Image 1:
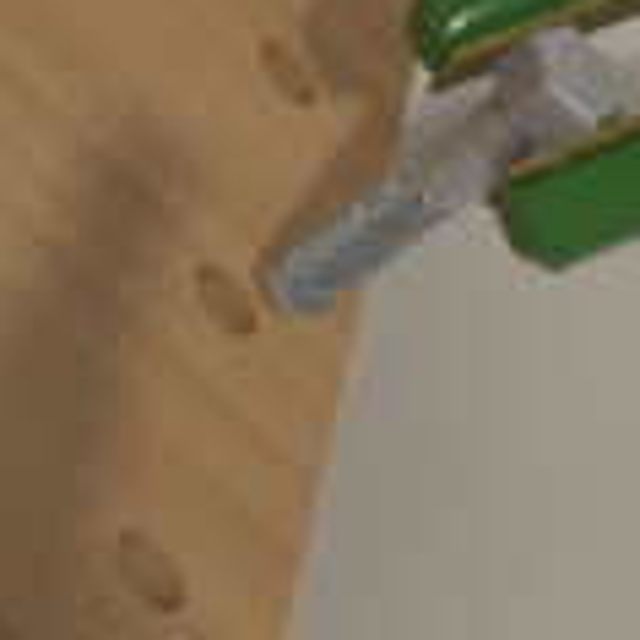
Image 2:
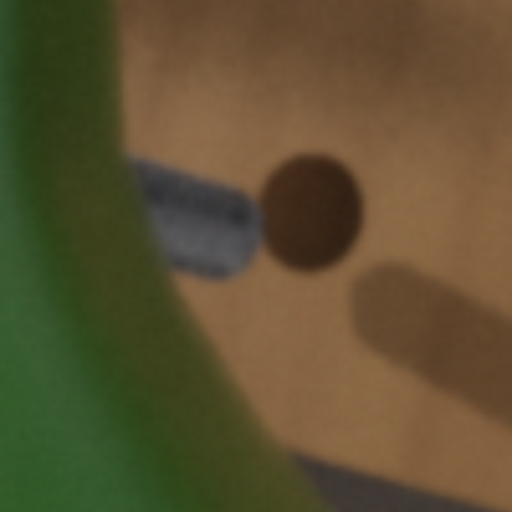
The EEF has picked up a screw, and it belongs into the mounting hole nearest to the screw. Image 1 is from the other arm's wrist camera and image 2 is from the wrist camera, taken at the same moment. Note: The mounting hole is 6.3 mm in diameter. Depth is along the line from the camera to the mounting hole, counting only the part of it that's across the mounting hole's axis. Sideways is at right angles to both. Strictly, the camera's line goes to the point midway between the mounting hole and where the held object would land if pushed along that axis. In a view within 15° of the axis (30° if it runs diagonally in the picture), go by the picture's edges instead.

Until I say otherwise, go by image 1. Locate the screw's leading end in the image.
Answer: (293, 291)
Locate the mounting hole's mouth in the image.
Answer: (225, 299)
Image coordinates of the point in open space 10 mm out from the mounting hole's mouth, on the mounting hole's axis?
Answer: (322, 228)
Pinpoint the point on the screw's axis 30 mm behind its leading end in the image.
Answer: (581, 71)
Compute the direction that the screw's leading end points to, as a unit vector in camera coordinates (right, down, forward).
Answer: [-0.72, 0.49, 0.50]
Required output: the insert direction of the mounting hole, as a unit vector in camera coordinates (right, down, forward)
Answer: [-0.76, 0.50, 0.42]
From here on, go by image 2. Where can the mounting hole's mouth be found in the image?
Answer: (309, 212)
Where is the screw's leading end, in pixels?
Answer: (224, 234)
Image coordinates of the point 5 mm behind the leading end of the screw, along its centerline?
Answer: (169, 218)
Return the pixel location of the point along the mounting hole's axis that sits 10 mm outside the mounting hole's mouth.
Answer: (214, 192)
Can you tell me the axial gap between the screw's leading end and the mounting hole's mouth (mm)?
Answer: 5.4 mm
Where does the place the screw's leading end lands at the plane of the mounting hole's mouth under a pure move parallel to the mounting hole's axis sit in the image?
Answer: (274, 243)
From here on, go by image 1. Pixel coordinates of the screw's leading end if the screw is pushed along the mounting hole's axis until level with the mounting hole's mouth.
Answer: (241, 329)
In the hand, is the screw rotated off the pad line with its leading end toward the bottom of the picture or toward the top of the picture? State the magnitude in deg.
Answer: Down, 3.7°
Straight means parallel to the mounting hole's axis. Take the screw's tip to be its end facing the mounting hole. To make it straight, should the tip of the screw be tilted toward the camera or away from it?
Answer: The tip should be tilted 5.0° toward the camera.
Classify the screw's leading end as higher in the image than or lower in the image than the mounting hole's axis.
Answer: Lower
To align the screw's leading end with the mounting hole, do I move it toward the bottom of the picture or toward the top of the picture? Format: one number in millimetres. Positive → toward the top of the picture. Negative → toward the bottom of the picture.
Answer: +2.4
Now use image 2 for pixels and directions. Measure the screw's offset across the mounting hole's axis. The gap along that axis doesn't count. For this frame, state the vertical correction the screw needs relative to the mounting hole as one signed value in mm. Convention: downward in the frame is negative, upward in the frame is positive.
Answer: +1.9 mm
